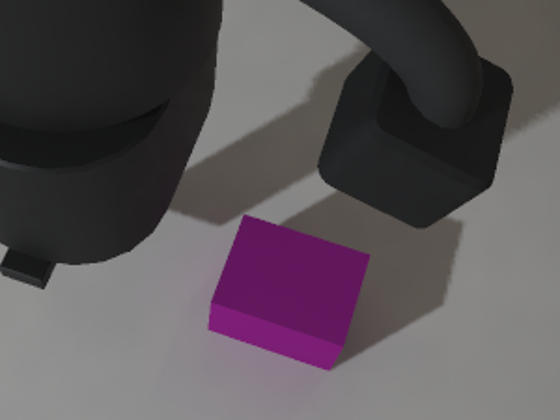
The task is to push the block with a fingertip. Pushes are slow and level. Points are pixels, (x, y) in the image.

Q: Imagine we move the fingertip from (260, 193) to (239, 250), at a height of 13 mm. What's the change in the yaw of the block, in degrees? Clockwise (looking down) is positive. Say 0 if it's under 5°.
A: -21
